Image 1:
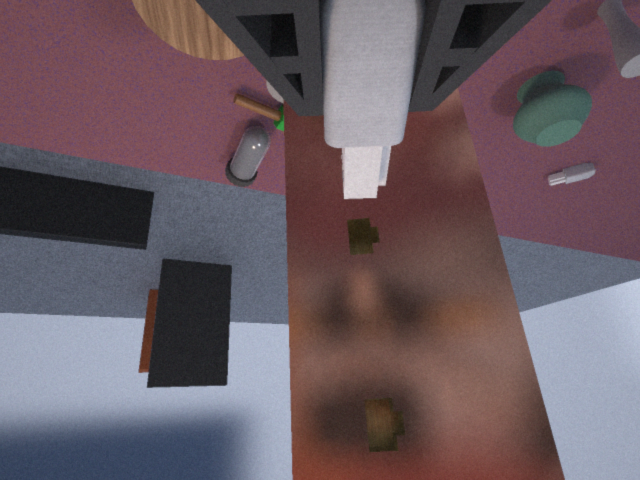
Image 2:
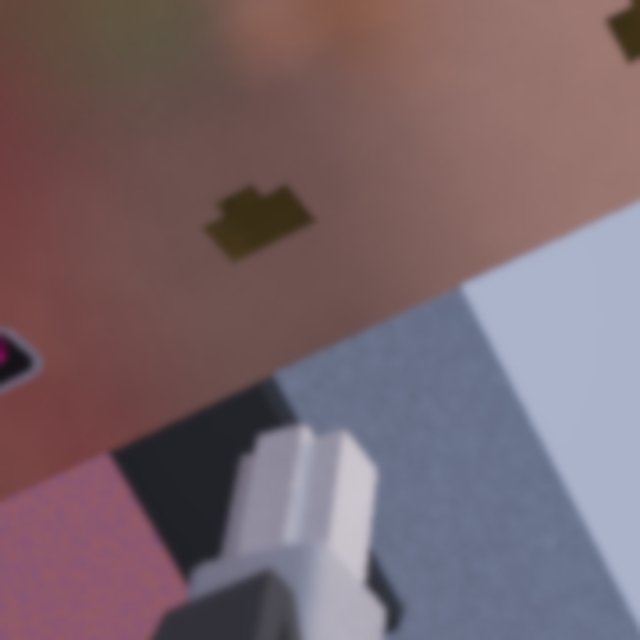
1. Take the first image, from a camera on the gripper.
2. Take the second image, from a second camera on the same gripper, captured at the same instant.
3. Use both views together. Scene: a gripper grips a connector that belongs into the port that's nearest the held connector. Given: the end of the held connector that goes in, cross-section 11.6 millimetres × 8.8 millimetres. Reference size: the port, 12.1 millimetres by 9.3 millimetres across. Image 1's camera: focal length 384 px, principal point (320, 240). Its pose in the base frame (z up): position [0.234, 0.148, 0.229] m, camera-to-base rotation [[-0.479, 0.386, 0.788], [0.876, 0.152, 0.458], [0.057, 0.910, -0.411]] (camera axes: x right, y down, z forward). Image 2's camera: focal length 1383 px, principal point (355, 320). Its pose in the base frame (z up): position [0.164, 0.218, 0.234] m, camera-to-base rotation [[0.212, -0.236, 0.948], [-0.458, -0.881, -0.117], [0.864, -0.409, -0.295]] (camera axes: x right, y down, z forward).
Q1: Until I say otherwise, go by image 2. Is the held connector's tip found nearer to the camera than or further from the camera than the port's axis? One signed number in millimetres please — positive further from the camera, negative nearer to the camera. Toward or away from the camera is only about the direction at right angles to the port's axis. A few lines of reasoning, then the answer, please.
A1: Image 2: tip at (309, 461), port at (259, 224)
Image 1: tip at (358, 178), port at (360, 236)
Let g be the gap along the axis, d the offset away from image 2's camera, and s the offset to the right in image 2
s ≈ 3.6 mm
In image 2 it looks 23.7 mm out along the axis: 0.65 g + 0.76 d - 0.01 s = 23.7
In image 1 it looks 0.0 mm across the axis (right is positive): -0.91 d - 0.42 s = 0.0
Solving: g = 38.5 mm, d = -1.7 mm
Final answer: -1.7
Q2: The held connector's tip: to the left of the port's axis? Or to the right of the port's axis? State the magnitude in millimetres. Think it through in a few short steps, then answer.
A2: Tip at (309, 461), port at (259, 224)
Gap along the axis ≈ 38.6 mm
Pushed straight in, it lands at (288, 212)
Its miss has a component of 30.0 px to the right
Scale that way ≈ 8.38 px/mm
Offset = 30.0 / 8.38 = 3.6 mm
Final answer: 3.6 mm right
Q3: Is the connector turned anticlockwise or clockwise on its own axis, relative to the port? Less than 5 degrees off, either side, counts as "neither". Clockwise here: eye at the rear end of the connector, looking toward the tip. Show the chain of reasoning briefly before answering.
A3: Across its tip, its midline runs from (259, 474) to (360, 448)
Matched to the port, that would run from (260, 475) to (359, 447)
So it's rolled about 2° clockwise
Final answer: neither
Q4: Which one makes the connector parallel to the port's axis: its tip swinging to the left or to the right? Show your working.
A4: Tip at (309, 461)
10 mm back along its center line: (296, 544)
If it were straight, that would be at (315, 543)
The difference has a component of 19.6 px to the left
At about 10.62 px/mm, that's 19.6 / 10.62 = 1.8 mm
Its rear end leans asin(1.8 / 10) = 10° that way, so its tip points to the right
Final answer: Left
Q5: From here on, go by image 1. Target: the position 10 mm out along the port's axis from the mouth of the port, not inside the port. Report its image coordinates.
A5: (359, 221)
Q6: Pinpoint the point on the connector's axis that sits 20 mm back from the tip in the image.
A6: (363, 97)
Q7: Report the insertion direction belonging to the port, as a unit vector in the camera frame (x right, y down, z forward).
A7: [0.11, 0.40, 0.91]
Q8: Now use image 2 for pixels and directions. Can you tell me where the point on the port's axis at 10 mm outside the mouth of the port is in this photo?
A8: (262, 281)
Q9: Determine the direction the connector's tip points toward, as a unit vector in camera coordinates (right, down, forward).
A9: [0.10, -0.71, 0.69]
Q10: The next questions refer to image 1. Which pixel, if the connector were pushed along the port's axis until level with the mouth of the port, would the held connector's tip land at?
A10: (360, 247)
